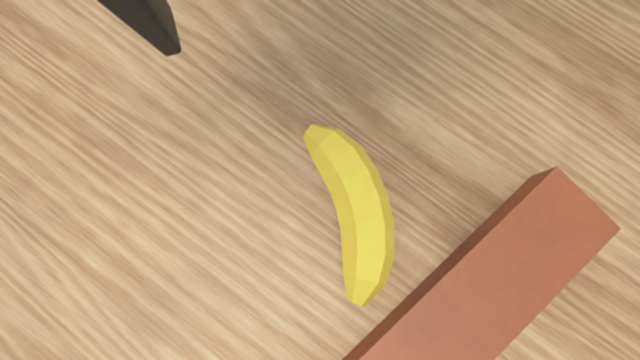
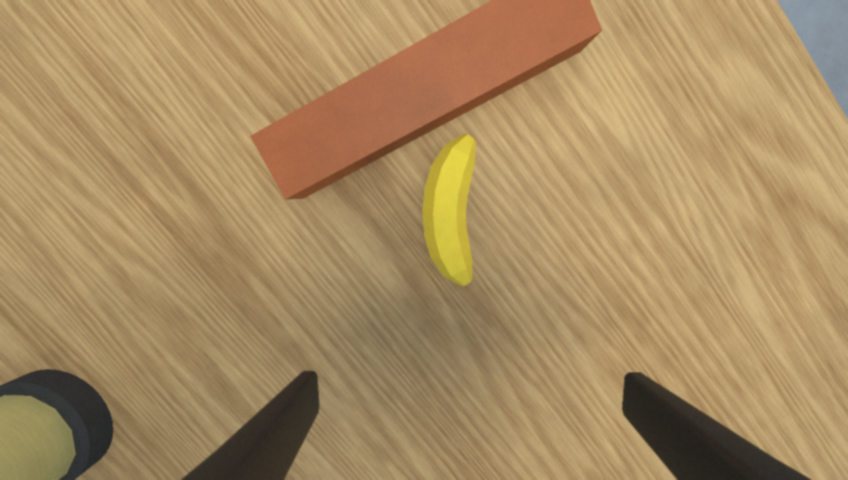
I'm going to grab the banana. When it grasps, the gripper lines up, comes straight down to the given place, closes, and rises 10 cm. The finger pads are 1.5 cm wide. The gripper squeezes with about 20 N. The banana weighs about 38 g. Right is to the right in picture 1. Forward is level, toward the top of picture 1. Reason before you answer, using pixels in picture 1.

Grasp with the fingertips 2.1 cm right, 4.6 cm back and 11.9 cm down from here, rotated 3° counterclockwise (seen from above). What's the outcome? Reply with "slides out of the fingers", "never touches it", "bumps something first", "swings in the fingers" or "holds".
Open fingertips: (286, 231) and (448, 175)
Their height above the table: 0.6 cm
Way in: clear.
The fingers overlap it by 1.8 cm from their tips.
Width at the pads: 2.8 cm
Once gripped, the pads press on it head-on.
Weight: about 38 g
Center of mass: (355, 205), 0.4 cm horizontally from the middle of where it's gripped
The pads can hold that.
Answer: holds
